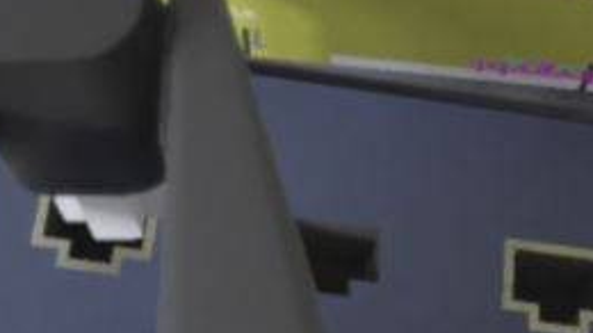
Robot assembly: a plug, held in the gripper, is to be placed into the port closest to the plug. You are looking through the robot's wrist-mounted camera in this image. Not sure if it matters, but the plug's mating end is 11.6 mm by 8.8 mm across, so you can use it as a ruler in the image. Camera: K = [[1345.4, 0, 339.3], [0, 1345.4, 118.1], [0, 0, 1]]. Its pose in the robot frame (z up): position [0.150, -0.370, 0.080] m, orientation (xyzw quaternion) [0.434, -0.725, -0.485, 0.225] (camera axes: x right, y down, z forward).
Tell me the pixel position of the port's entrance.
(97, 217)
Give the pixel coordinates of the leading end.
(122, 191)
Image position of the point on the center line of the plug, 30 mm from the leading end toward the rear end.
(67, 58)
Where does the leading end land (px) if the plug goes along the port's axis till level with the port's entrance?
(123, 237)
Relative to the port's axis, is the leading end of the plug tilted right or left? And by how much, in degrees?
right, 9°
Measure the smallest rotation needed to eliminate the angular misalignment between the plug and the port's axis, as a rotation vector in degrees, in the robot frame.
[0, 0, -9]
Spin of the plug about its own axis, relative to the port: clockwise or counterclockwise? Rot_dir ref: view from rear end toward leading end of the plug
counterclockwise
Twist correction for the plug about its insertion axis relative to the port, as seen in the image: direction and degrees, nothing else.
clockwise 6°
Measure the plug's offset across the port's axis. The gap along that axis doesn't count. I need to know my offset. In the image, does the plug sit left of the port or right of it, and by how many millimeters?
Right of it, 2.9 mm
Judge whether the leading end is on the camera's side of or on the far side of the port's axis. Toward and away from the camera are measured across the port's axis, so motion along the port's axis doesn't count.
camera's side
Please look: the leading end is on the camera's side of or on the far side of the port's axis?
camera's side
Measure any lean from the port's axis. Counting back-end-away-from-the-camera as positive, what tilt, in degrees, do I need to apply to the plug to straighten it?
-2 degrees
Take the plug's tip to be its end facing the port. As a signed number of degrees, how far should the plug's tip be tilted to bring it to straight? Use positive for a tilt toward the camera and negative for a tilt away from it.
-2°
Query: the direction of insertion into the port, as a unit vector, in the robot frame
[-0.77, 0.64, 0.00]
